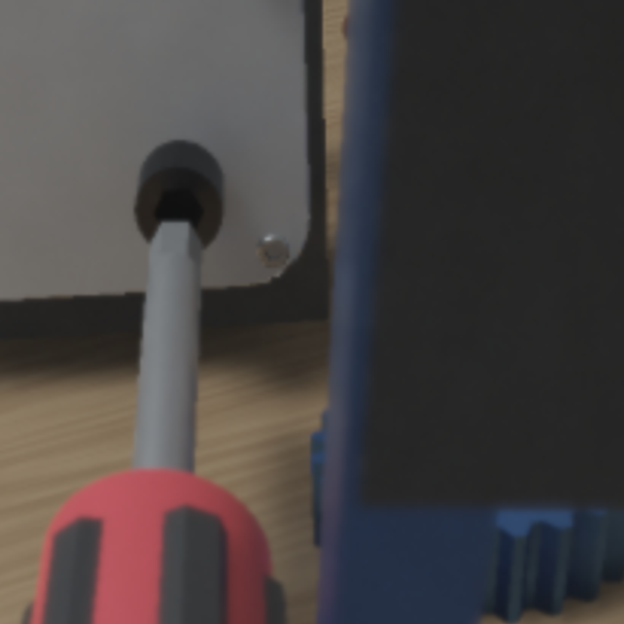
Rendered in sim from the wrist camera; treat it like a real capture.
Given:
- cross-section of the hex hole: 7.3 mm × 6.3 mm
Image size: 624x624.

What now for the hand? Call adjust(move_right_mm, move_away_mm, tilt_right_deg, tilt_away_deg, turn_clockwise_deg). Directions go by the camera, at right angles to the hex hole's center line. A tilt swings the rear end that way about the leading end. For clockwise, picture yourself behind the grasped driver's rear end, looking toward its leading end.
adjust(-0.1, 0.0, -1, -2, -4)
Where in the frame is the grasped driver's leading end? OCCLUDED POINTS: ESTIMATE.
(176, 242)
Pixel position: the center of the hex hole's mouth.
(178, 212)
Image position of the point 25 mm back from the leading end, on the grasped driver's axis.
(170, 337)
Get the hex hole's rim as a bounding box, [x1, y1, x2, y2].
[154, 188, 203, 235]
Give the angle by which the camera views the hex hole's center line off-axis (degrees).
22.7 degrees
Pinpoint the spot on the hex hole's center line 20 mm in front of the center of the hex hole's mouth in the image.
(172, 277)
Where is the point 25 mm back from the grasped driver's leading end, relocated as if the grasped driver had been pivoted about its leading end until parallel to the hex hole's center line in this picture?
(167, 331)
